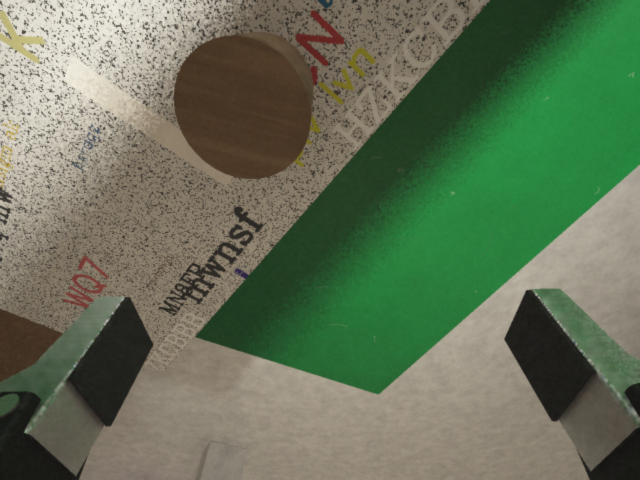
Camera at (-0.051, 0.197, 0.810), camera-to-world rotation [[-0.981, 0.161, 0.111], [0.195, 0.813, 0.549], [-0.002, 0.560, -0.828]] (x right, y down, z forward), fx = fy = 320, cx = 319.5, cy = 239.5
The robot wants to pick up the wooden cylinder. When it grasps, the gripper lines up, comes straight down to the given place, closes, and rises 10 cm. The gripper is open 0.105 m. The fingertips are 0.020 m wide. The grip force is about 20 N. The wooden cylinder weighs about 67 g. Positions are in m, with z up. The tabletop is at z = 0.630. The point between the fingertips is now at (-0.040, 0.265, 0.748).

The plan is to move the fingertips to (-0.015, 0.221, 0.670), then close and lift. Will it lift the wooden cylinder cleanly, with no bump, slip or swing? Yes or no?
Yes
